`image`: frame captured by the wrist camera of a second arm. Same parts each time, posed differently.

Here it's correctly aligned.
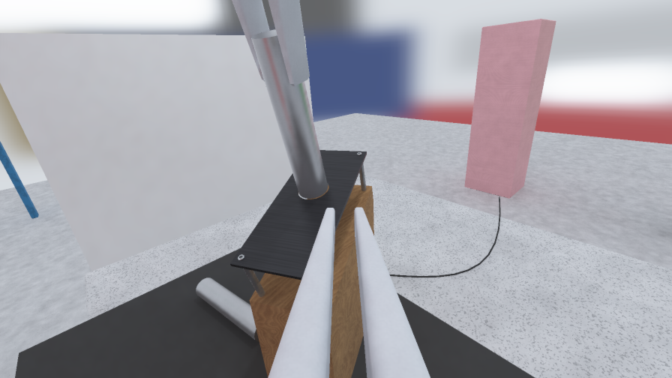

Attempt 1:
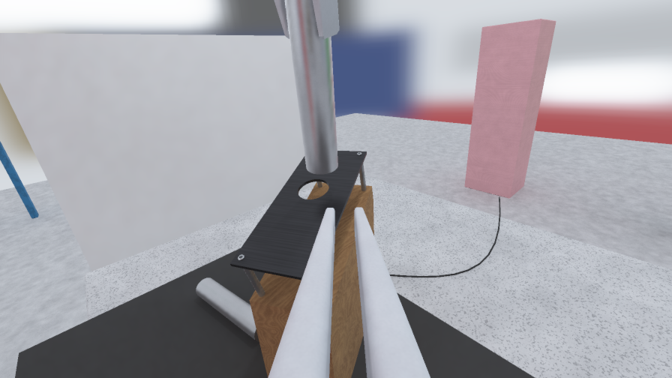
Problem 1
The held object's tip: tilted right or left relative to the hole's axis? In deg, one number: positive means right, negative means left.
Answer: -6.5
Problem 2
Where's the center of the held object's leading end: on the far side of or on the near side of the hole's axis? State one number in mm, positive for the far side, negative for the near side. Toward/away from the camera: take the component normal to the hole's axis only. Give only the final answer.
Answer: -4.3
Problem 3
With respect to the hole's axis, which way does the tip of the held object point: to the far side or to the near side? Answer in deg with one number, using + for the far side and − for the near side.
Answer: -1.8
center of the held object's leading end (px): (322, 165)

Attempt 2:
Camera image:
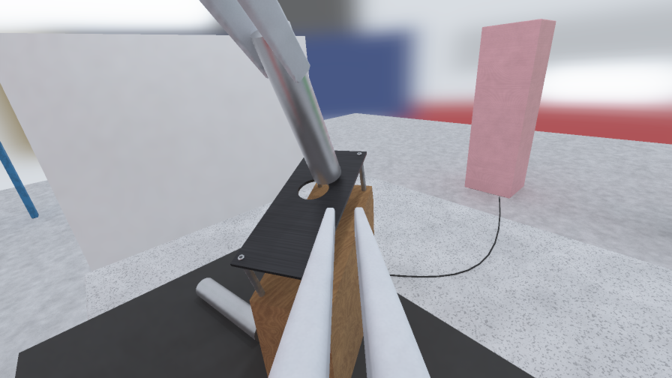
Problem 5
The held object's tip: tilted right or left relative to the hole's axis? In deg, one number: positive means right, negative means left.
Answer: 7.3
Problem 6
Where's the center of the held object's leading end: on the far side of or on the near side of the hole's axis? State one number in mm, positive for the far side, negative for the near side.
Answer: 10.3
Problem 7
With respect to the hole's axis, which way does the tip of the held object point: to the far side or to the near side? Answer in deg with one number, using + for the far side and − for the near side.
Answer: 4.6
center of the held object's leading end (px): (327, 174)

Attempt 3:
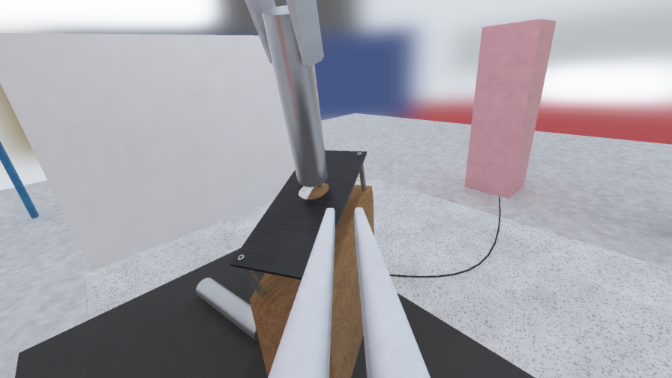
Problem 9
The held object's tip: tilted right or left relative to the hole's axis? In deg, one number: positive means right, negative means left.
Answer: -3.9
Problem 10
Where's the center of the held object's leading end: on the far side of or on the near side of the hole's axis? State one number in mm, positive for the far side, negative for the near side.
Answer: 0.6
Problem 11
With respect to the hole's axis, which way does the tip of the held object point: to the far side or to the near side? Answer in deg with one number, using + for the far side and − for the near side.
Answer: 5.1
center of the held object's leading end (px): (312, 176)
